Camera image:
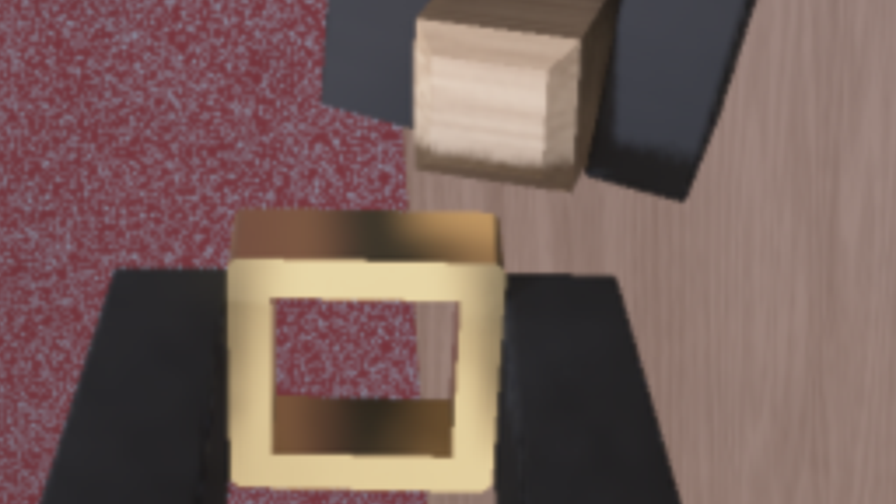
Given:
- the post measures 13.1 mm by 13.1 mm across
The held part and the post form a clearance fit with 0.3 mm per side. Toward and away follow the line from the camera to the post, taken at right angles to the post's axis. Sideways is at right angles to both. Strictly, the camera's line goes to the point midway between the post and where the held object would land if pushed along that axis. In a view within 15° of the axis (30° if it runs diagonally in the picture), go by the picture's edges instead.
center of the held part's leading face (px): (364, 323)
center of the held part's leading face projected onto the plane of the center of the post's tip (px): (416, 242)
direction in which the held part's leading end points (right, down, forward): [0.02, -0.55, 0.83]
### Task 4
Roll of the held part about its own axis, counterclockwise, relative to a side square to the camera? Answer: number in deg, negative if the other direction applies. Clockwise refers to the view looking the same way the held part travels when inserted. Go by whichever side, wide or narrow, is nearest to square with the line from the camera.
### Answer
0
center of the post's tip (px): (487, 117)
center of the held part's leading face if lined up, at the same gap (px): (438, 194)
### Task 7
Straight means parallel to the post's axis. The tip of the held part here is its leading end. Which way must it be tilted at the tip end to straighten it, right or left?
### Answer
right
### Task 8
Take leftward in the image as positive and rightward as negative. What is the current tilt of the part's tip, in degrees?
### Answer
16°
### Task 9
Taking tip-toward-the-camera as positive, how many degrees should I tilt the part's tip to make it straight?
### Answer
9 degrees
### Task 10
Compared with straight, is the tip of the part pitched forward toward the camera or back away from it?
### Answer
The tip is pitched back away from the camera.
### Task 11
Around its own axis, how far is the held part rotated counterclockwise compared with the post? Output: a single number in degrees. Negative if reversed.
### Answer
-1
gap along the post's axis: 13.3 mm
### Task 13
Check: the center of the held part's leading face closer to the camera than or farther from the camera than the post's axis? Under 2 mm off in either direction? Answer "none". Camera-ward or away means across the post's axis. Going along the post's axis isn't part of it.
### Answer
farther
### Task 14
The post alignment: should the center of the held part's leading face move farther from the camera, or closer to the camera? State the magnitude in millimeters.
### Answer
closer, 13.3 mm
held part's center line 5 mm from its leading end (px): (364, 357)
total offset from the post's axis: 13.3 mm
